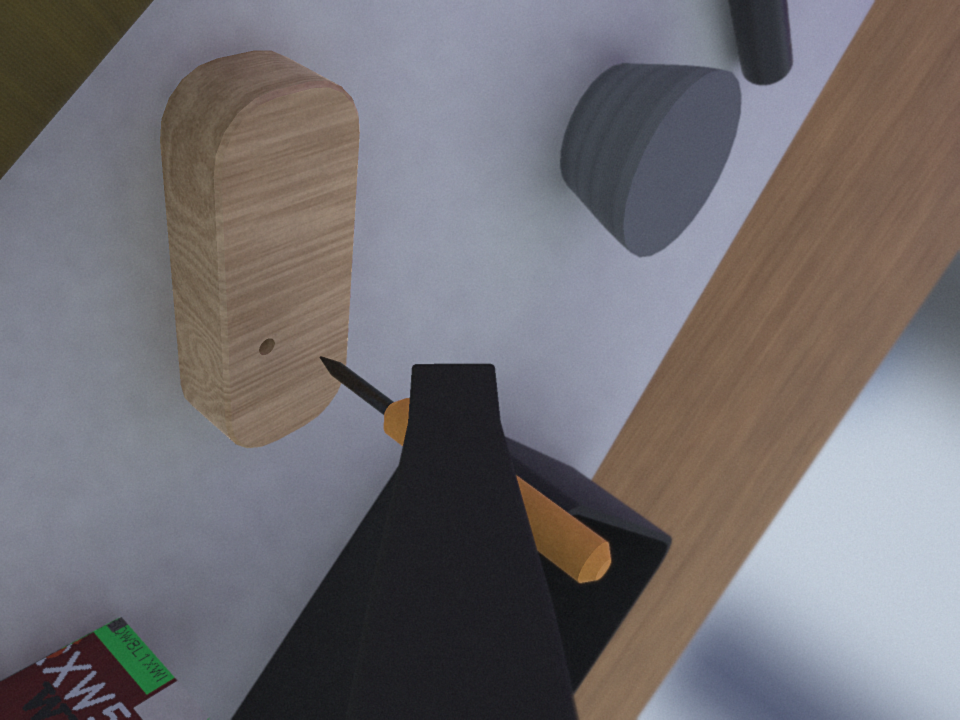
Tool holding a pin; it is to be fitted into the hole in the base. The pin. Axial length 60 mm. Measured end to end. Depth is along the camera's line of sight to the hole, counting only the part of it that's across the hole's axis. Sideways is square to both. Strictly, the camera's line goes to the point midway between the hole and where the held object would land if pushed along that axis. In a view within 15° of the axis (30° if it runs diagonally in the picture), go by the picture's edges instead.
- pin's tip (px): [320, 357]
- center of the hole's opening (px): [267, 346]
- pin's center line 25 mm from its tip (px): [424, 435]
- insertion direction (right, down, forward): [-0.73, -0.49, 0.47]
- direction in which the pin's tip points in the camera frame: [-0.73, -0.49, 0.47]
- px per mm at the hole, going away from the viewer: 4.0
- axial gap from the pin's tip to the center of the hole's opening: 2.9 mm
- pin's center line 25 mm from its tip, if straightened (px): [424, 435]
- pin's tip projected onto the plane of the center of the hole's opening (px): [309, 348]
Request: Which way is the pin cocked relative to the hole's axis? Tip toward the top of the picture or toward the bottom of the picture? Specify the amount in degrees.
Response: 0°
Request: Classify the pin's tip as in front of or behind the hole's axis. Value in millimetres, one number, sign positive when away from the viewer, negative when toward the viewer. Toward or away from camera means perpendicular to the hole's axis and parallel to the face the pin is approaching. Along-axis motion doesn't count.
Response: 9.2
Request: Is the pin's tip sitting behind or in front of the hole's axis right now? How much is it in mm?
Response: 9.2 mm behind
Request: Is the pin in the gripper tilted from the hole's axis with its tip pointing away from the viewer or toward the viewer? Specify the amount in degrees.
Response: 0°
